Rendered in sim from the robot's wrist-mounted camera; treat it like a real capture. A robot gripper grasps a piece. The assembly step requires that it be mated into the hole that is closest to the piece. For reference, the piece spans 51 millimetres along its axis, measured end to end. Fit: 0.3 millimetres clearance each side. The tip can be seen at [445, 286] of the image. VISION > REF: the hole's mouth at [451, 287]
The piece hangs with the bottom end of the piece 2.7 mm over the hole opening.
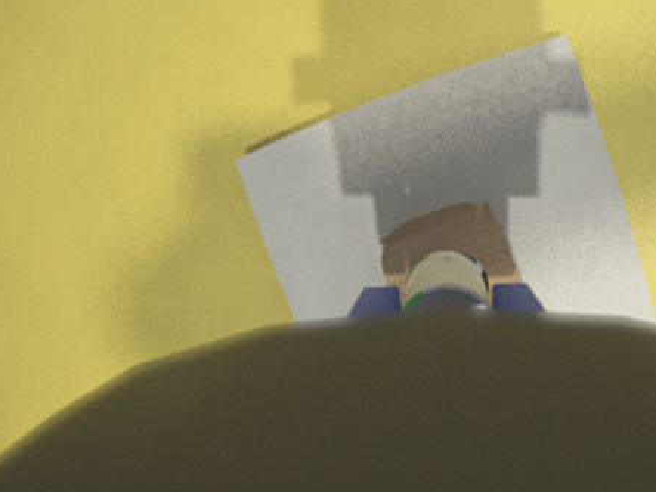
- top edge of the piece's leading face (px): [445, 250]
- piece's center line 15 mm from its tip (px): [446, 297]
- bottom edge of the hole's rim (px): [451, 323]
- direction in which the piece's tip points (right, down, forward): [0.00, -0.23, 0.97]
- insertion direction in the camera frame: [0.09, -0.21, 0.97]
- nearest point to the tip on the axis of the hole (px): [451, 289]
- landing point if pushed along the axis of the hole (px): [446, 285]
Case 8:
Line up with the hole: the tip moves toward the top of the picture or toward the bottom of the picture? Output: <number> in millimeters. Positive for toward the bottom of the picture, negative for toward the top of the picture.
0.7
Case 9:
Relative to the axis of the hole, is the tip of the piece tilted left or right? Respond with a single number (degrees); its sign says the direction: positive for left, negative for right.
5
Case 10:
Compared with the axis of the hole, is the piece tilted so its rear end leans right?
yes
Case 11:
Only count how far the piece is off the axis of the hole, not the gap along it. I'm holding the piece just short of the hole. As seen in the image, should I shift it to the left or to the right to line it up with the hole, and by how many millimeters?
To the right, 1.9 mm
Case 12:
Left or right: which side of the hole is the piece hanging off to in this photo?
left
